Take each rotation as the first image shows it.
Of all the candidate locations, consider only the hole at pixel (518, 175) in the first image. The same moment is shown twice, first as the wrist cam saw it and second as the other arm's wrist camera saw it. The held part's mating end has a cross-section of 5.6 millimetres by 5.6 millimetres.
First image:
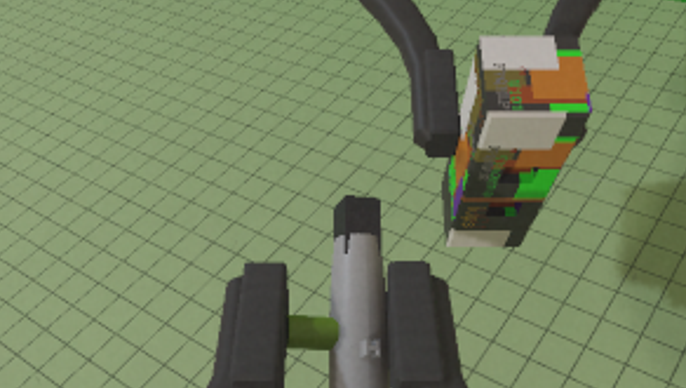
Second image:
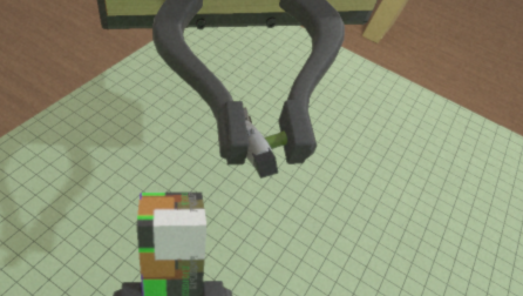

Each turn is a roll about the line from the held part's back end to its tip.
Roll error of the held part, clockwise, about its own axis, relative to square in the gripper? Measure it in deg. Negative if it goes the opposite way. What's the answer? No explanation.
17
